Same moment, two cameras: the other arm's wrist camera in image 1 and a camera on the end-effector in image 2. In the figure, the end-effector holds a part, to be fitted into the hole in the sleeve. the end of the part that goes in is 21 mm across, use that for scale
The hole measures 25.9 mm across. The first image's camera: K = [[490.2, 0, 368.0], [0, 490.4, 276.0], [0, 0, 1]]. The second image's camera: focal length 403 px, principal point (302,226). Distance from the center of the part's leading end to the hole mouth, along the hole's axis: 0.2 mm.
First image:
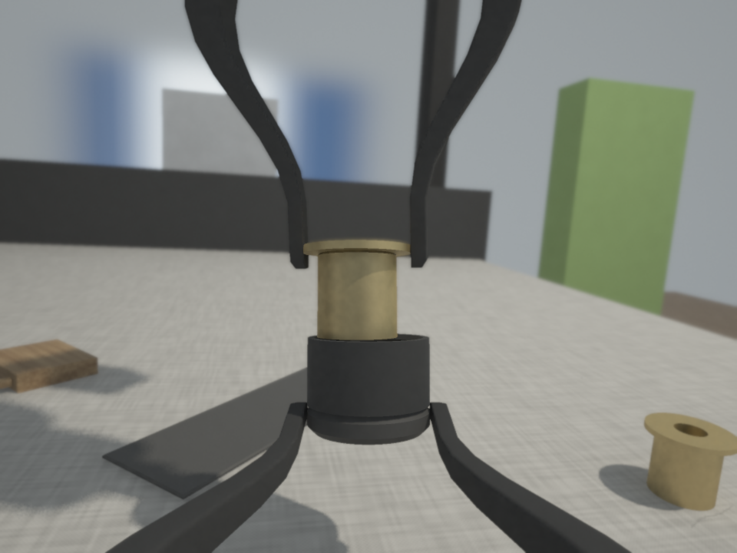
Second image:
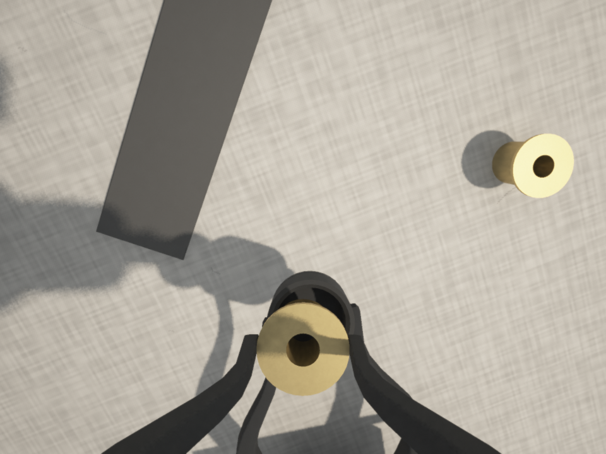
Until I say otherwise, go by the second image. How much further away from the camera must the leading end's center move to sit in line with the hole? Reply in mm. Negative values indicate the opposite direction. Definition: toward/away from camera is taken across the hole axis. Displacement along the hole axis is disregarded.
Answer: -1

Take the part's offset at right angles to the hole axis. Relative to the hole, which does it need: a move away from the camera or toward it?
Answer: toward
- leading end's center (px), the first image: (357,336)
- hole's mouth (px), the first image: (368,337)
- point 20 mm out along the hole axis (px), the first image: (368,261)
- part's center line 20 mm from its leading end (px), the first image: (357,260)
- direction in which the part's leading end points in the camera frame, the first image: [0.00, 1.00, -0.05]
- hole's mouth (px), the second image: (310,323)
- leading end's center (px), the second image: (303,327)
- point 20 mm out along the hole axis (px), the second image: (311,341)
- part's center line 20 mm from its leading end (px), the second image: (303,345)
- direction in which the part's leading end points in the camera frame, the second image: [0.00, -0.04, 1.00]
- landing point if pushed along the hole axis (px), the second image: (303,327)
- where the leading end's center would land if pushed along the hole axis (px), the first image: (357,337)
